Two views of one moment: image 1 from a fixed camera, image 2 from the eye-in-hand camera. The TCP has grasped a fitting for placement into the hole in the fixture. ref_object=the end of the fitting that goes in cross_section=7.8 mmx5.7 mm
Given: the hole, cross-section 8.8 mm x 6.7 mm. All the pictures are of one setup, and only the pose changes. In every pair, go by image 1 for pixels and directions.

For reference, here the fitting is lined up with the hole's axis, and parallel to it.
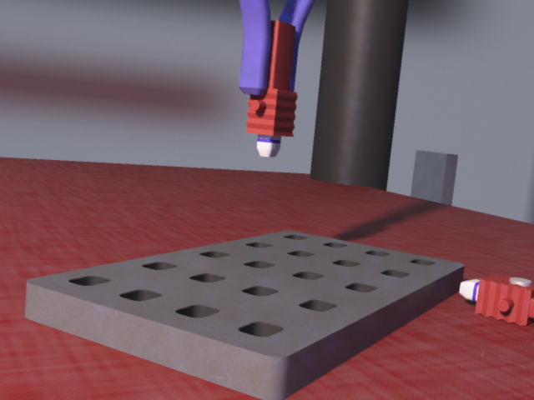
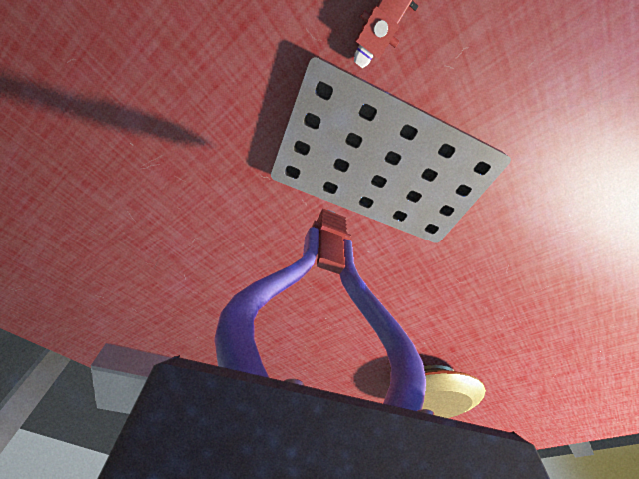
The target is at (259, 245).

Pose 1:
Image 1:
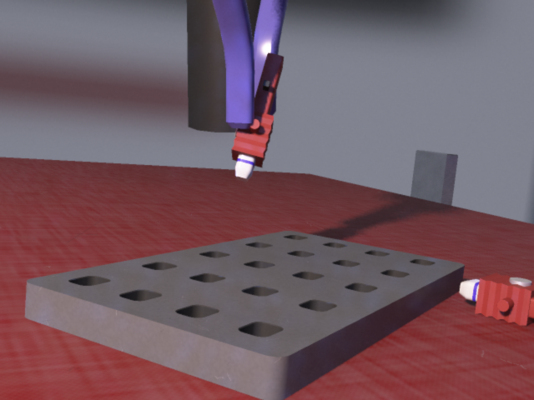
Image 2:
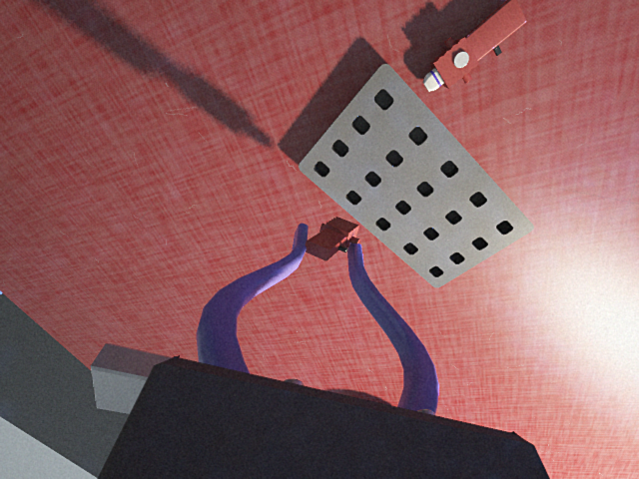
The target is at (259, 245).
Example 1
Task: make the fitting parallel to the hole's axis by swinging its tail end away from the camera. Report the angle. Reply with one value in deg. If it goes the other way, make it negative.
-18
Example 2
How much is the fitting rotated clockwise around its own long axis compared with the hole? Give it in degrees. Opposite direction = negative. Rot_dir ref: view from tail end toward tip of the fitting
-29

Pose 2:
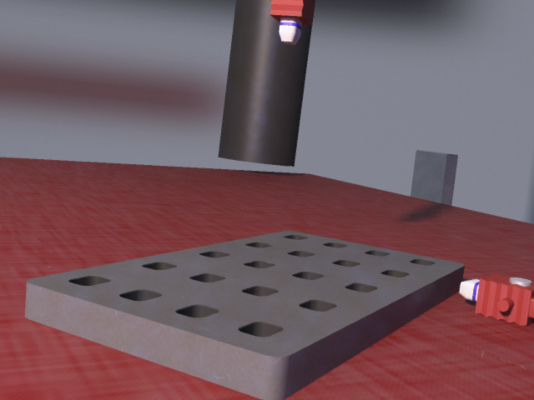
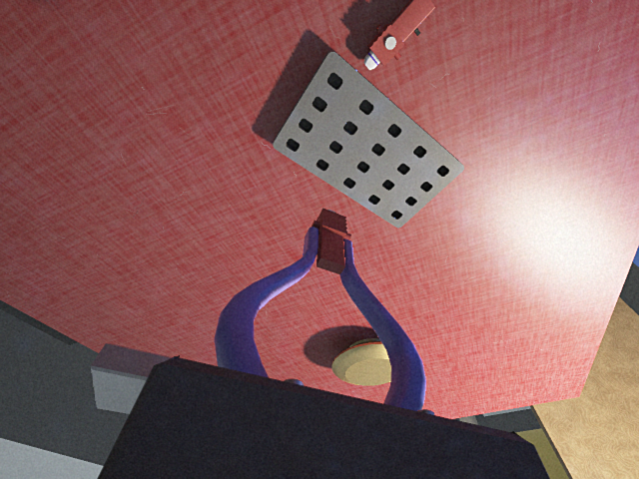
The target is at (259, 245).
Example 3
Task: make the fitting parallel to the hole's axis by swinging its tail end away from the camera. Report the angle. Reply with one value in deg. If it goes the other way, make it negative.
-3
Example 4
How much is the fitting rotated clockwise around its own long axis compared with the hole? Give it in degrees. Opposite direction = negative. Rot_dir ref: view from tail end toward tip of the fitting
-13

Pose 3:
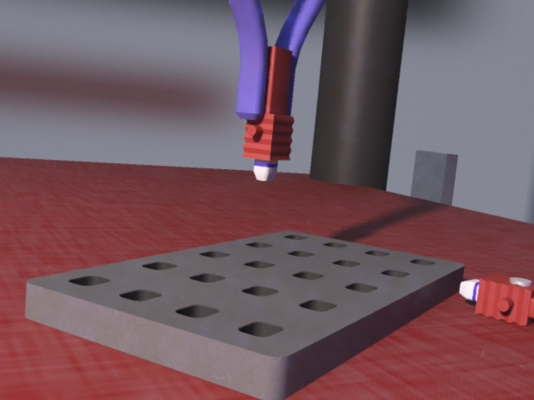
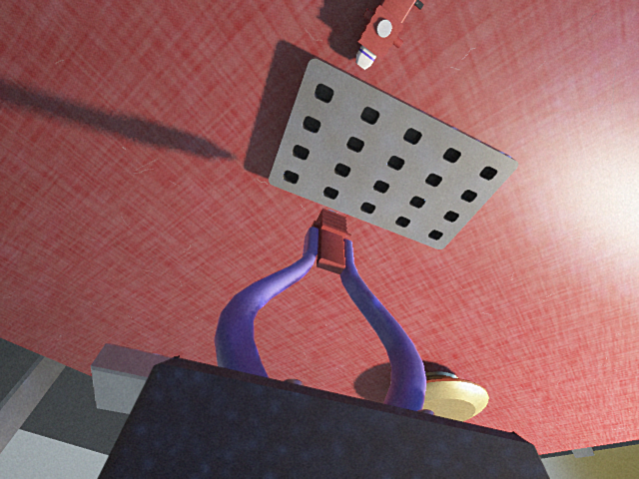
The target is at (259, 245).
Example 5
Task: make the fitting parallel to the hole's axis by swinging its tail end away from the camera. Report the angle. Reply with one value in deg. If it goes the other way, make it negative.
0
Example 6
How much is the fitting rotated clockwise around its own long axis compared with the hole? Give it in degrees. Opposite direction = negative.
0

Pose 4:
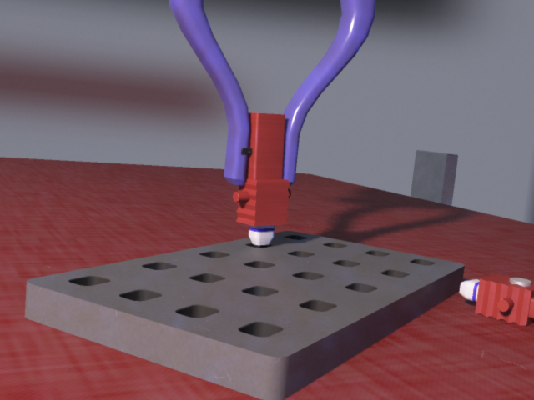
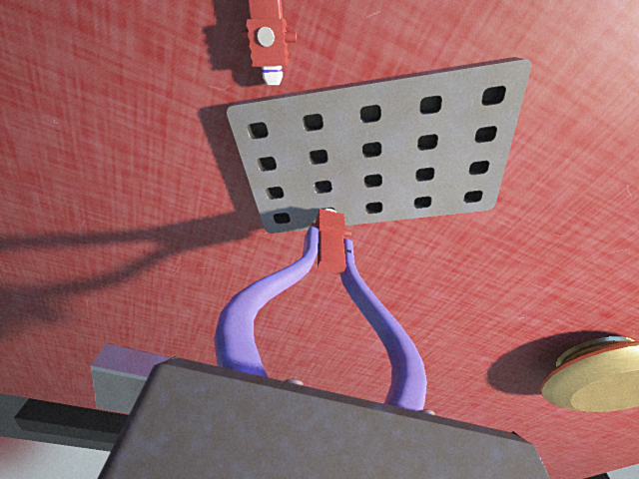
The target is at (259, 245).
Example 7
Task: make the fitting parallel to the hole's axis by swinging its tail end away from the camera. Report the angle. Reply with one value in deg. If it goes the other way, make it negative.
0
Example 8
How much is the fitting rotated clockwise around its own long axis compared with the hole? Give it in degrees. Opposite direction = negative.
23

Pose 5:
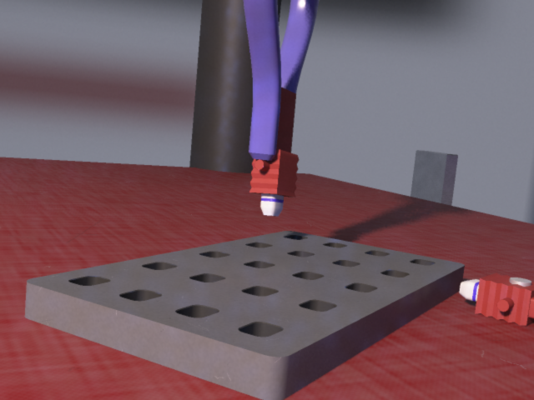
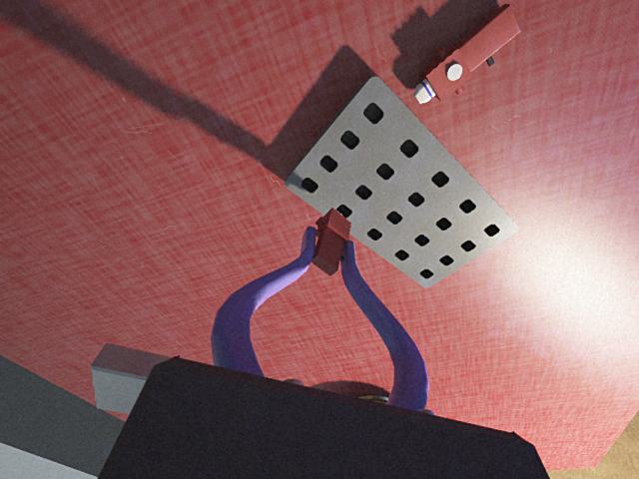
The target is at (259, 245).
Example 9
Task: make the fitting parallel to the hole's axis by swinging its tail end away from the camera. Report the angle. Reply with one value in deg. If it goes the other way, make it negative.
-9
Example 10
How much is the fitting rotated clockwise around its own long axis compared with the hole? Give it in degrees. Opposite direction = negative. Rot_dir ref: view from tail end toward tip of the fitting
-1
